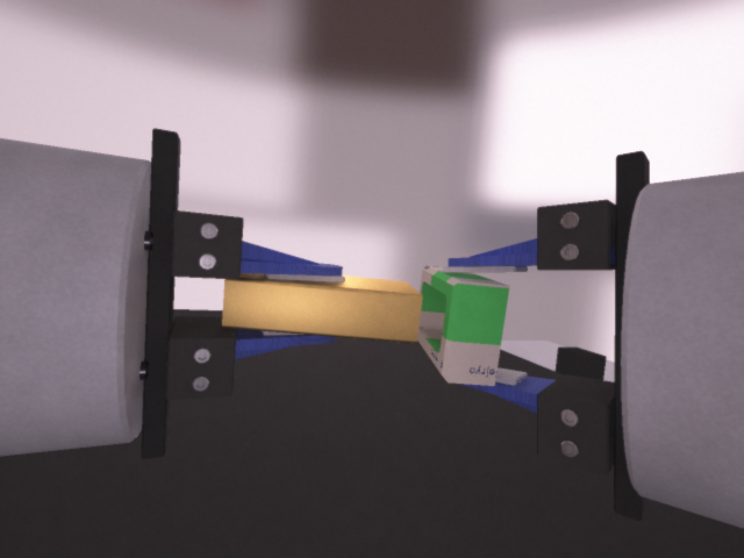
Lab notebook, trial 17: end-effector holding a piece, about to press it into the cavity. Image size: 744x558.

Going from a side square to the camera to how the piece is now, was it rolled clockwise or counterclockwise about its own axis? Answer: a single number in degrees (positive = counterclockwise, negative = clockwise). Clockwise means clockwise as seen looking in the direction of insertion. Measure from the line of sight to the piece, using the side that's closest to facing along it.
-11
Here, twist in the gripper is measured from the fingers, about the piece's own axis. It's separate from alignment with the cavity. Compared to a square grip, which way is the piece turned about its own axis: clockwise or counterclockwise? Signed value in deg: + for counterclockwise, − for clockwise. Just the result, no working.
0
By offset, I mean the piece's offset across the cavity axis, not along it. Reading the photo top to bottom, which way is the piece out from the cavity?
Toward the top
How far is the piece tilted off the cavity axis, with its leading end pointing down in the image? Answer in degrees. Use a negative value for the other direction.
0
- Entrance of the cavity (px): (430, 313)
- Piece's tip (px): (410, 309)
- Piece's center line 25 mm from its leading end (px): (338, 302)
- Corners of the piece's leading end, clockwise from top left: (405, 281), (422, 295), (416, 344), (400, 320)
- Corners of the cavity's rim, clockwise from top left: (422, 280), (447, 295), (439, 356), (416, 327)
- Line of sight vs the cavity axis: 76°
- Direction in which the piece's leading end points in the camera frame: [0.99, 0.10, 0.09]
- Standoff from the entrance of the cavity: 0.0070 m
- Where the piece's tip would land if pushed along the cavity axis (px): (430, 311)
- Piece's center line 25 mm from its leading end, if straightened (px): (338, 302)
